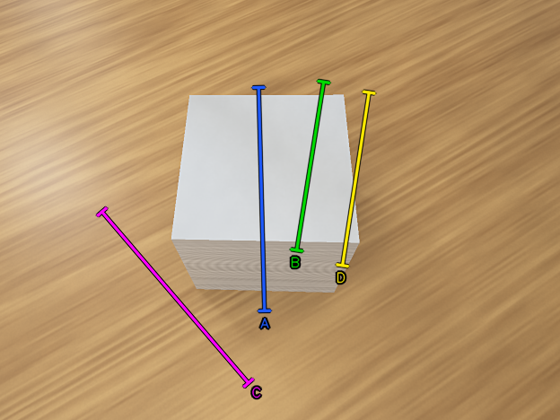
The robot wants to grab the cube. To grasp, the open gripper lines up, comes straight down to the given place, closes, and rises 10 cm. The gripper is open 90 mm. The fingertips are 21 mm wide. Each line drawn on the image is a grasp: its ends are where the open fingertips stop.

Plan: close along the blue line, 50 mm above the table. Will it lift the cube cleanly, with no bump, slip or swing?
Yes.
